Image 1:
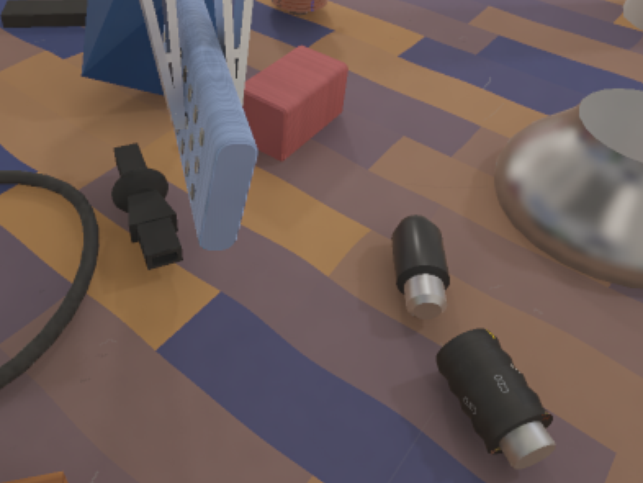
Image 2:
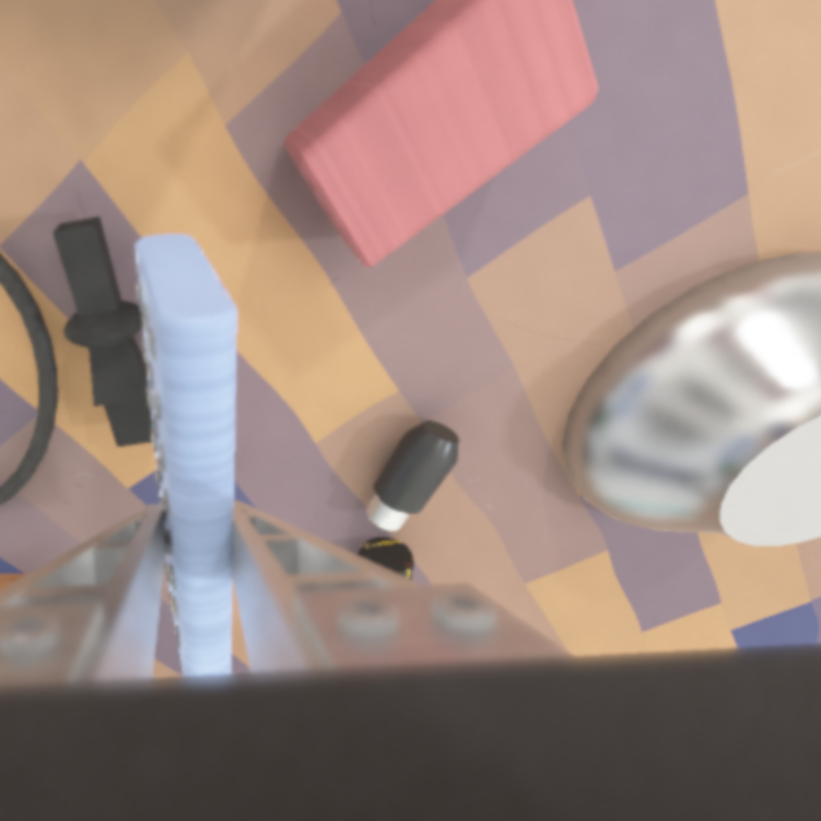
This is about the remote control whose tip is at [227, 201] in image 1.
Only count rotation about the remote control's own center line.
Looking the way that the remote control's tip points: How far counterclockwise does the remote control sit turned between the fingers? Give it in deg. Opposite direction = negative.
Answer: +8
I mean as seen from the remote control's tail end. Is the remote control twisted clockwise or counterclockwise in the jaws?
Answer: Counterclockwise
